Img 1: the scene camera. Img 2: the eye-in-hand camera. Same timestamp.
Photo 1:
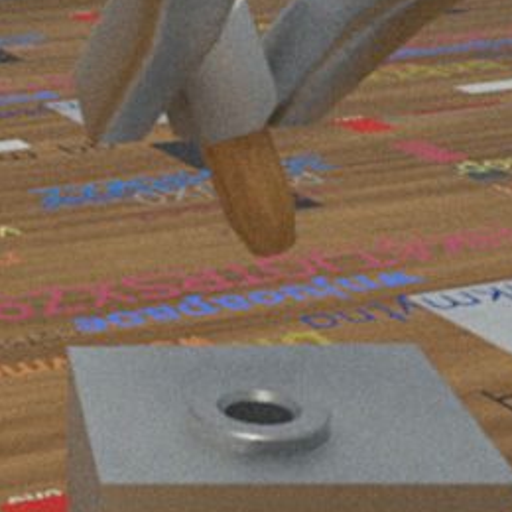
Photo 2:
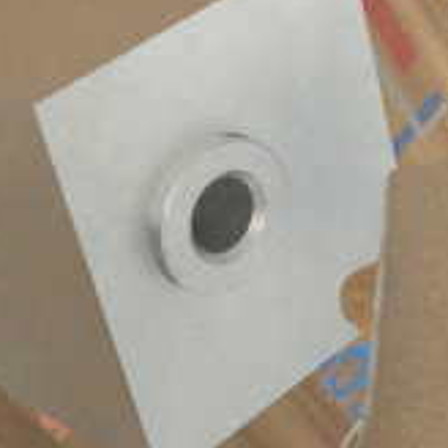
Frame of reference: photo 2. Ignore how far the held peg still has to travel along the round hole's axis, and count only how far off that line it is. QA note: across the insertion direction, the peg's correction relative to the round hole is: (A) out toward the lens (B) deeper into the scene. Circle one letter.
B
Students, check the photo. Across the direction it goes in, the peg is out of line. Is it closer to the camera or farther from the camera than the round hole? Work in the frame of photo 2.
Closer
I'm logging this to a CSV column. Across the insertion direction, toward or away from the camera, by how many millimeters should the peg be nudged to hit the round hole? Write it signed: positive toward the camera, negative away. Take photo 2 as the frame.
-1.0
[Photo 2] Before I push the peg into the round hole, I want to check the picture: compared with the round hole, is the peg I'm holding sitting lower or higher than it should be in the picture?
lower
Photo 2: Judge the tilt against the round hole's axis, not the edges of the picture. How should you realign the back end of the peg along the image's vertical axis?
Tilt it down
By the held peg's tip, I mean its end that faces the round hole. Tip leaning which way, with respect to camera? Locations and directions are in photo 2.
Away from the camera.
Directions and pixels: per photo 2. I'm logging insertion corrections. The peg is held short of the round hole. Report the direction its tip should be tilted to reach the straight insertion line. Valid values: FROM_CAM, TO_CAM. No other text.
TO_CAM
